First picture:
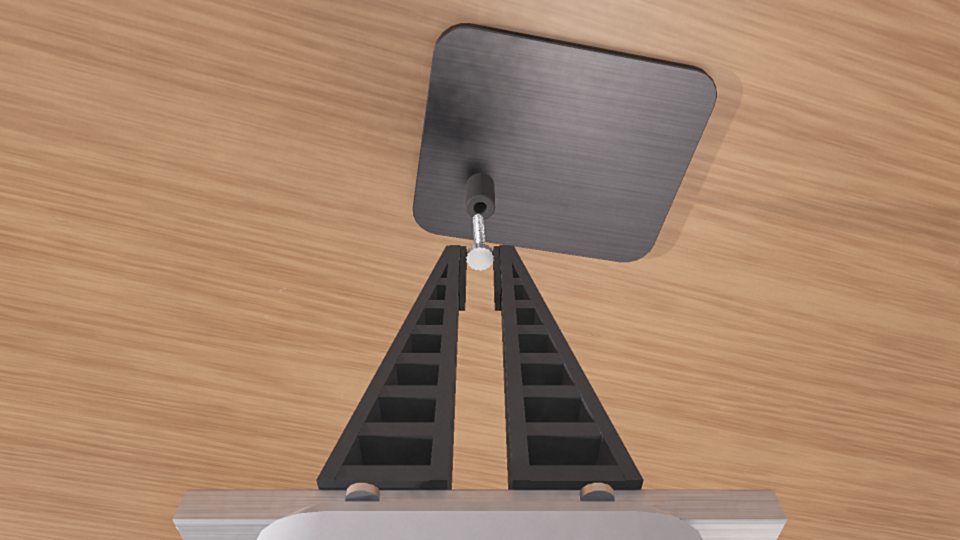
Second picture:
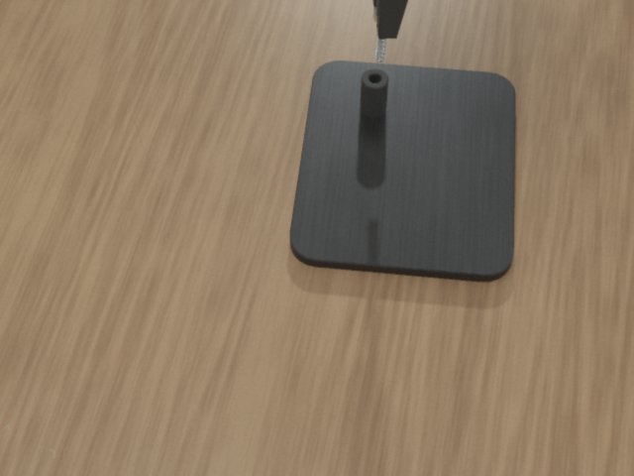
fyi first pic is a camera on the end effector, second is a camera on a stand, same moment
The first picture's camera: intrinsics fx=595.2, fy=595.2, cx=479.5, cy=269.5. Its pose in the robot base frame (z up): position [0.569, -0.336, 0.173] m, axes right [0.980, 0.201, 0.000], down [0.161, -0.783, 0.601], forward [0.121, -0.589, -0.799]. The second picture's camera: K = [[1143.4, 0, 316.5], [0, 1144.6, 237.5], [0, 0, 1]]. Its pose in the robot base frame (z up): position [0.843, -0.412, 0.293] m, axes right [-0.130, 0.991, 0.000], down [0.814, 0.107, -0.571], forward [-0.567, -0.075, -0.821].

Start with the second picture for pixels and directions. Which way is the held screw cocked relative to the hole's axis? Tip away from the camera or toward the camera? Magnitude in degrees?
1 deg away
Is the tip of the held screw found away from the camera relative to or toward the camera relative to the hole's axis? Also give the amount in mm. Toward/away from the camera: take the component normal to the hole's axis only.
0.9 mm away
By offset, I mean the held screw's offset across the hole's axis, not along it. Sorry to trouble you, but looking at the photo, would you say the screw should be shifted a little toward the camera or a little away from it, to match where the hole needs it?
toward
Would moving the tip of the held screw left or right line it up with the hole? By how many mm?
1.2 mm left
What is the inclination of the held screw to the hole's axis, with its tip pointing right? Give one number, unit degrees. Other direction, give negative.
-2
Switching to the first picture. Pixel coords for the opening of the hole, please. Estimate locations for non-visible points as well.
(480, 208)
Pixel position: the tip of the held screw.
(478, 218)
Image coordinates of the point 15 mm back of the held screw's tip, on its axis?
(479, 246)
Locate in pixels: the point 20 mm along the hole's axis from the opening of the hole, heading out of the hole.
(480, 245)
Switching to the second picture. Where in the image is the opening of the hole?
(374, 78)
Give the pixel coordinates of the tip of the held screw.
(379, 59)
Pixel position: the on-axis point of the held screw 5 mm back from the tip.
(381, 48)
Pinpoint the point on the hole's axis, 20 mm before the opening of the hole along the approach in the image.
(377, 33)
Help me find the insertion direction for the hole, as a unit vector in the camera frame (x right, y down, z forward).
[0.00, 0.57, 0.82]
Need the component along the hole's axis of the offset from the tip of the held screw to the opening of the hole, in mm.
7.9
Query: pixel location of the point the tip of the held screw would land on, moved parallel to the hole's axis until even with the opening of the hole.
(378, 76)
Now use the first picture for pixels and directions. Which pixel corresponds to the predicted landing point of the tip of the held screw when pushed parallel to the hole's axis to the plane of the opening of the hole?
(478, 204)
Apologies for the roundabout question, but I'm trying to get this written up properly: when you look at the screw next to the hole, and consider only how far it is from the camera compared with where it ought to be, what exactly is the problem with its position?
It's too close to the camera
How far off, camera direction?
1.3 mm too close to the camera.
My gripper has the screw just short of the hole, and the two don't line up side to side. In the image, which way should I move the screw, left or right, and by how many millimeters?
Right, 0.7 mm
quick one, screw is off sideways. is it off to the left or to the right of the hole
to the left
